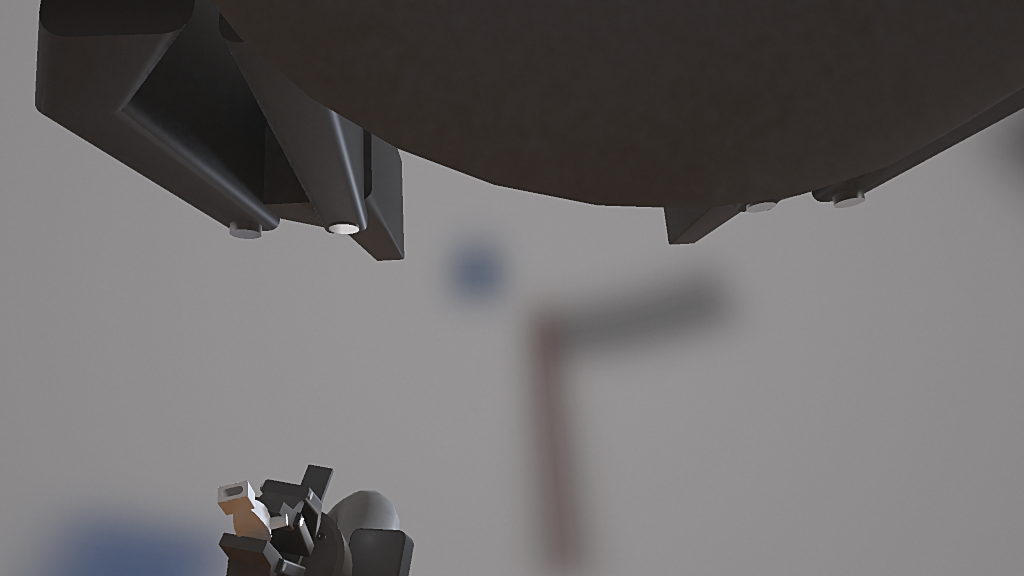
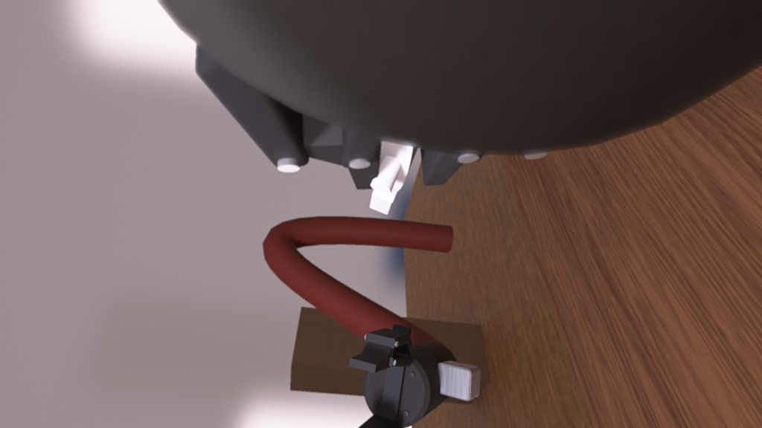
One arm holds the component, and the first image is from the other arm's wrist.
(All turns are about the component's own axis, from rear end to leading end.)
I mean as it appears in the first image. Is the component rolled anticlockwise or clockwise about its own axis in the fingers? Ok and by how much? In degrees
Anticlockwise, 26°
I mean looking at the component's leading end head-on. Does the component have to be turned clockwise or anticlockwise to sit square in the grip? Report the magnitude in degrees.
Clockwise, 26°
